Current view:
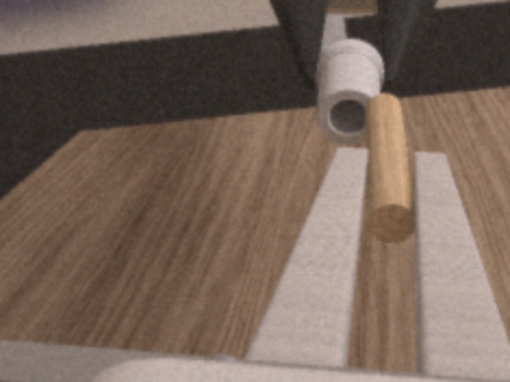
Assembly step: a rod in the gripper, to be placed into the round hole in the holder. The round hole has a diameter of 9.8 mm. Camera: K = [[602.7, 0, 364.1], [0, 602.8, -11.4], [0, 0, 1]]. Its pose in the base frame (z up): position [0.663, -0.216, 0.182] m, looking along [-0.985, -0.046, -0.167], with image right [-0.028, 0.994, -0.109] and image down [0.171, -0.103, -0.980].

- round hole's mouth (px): (348, 118)
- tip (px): (383, 109)
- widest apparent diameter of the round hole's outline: 39 px
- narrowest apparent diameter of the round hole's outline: 33 px
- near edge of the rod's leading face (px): (383, 93)
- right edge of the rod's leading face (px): (401, 109)
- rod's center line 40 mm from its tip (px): (391, 222)
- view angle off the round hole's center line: 32°
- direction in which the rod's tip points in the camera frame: [-0.01, -0.33, 0.94]
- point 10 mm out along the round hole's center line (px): (348, 140)
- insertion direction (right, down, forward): [-0.01, -0.33, 0.94]
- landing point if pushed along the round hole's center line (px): (382, 105)
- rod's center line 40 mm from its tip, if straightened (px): (391, 222)
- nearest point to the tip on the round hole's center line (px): (348, 122)
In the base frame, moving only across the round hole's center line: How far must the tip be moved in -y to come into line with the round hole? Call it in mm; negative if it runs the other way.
9
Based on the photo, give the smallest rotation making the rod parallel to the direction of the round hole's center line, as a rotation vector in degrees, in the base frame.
[0, 0, 0]
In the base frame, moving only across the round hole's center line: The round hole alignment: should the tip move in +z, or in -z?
-z
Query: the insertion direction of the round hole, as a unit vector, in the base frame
[-0.98, -0.02, 0.17]
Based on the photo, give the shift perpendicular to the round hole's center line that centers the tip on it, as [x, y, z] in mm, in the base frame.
[-0.3, -8.9, -2.6]
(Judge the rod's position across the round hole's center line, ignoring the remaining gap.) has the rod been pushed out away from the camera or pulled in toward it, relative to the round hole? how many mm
pulled in toward the camera, 3 mm
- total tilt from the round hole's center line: 0°
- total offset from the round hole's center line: 9 mm
